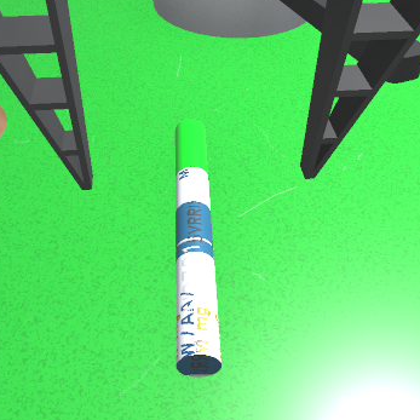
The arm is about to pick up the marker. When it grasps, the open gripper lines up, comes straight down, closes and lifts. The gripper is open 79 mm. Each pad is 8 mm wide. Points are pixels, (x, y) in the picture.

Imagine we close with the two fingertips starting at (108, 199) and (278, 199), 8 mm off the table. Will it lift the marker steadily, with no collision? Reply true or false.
true
